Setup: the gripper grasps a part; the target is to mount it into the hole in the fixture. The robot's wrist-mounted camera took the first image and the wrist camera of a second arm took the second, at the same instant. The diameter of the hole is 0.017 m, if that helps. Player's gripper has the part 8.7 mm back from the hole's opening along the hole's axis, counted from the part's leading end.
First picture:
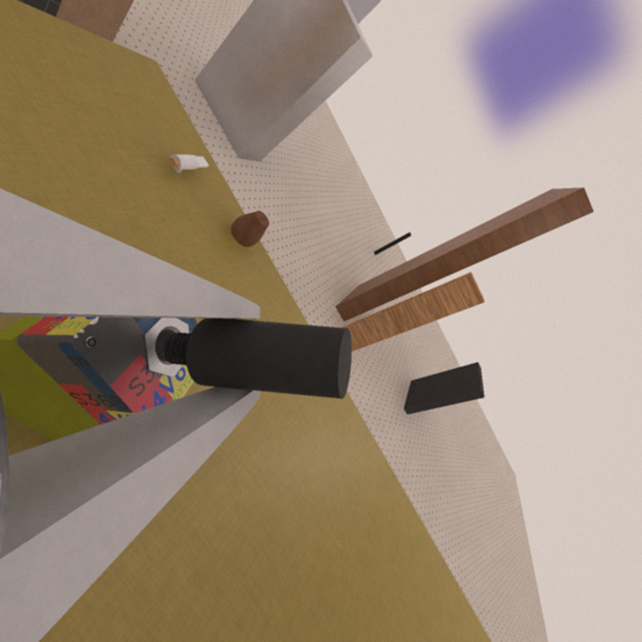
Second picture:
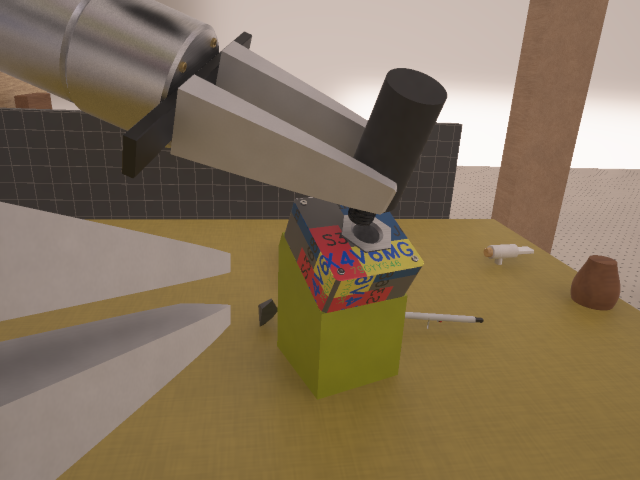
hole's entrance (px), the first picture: (170, 345)
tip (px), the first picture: (174, 347)
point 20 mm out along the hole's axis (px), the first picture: (203, 346)
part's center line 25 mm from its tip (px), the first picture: (218, 351)
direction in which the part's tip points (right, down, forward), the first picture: [-0.96, -0.05, 0.27]
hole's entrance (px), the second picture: (367, 231)
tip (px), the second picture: (360, 216)
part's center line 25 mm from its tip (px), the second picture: (373, 185)
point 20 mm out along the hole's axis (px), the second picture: (378, 206)
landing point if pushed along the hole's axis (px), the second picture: (355, 227)
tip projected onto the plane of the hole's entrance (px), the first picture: (159, 347)
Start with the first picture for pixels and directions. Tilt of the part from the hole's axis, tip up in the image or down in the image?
up
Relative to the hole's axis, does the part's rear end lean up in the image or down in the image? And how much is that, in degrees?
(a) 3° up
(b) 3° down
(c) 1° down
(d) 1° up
b
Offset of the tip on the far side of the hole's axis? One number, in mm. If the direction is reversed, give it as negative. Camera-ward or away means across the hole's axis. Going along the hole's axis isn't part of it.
-7.1
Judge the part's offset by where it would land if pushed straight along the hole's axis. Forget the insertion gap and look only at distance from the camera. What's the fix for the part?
Move it away from the camera.
